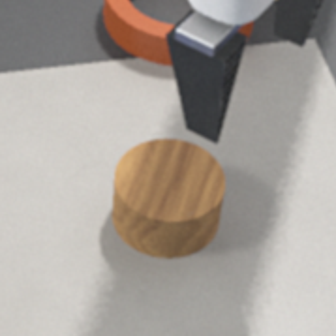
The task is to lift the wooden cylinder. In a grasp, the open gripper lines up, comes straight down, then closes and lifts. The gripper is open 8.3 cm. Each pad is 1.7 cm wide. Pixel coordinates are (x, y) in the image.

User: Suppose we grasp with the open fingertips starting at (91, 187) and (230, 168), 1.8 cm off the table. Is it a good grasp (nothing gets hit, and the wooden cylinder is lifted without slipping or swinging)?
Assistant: Yes
